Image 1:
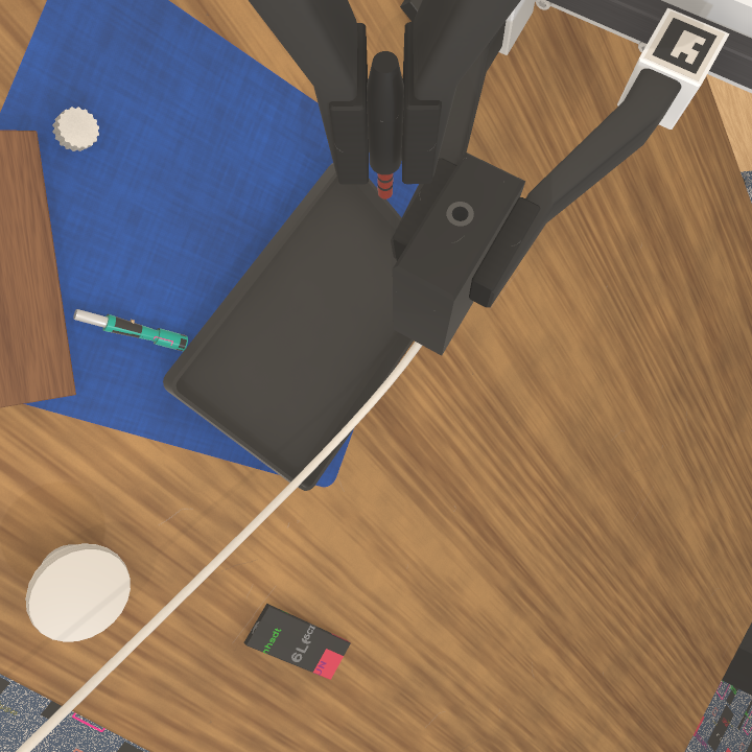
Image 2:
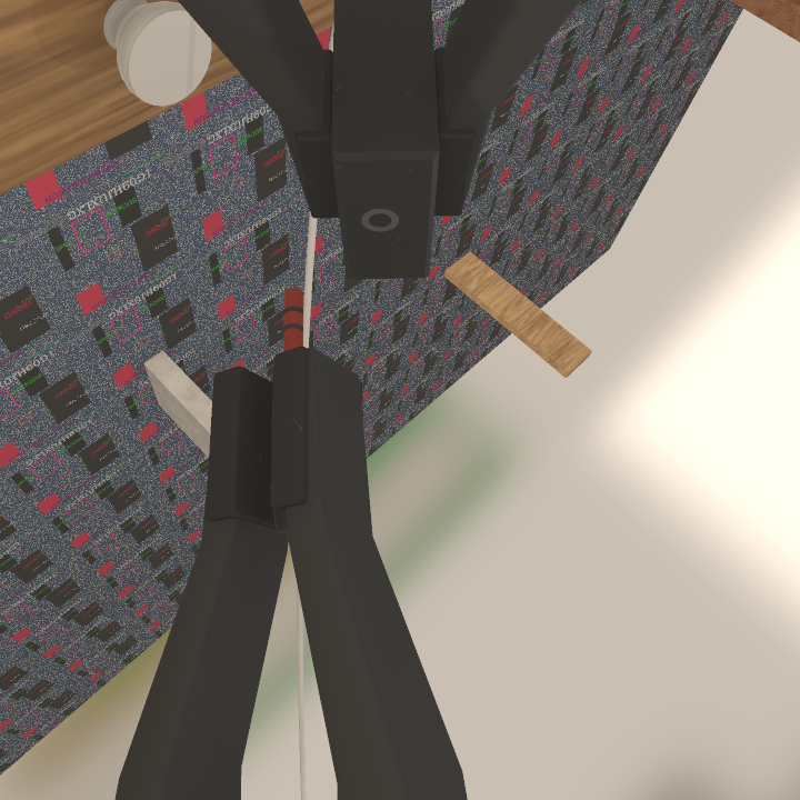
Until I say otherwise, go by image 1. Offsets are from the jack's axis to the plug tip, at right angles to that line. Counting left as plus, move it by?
-18 mm
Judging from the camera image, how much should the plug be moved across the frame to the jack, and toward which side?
18 mm toward the right
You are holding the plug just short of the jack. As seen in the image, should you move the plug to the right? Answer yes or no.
Yes
